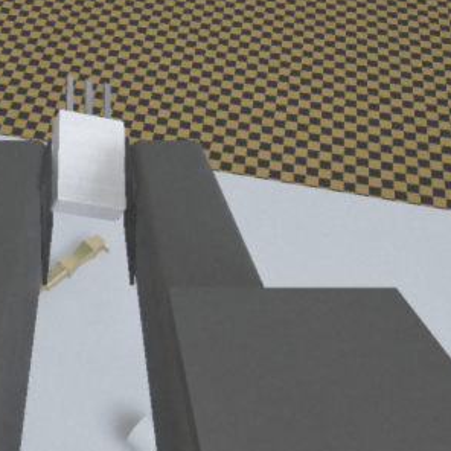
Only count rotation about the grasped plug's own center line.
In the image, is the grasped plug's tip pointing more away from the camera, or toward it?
Away
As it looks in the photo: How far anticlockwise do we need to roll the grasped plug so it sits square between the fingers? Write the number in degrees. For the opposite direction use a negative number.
18
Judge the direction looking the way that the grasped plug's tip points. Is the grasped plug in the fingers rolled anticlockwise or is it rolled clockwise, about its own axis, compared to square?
Clockwise
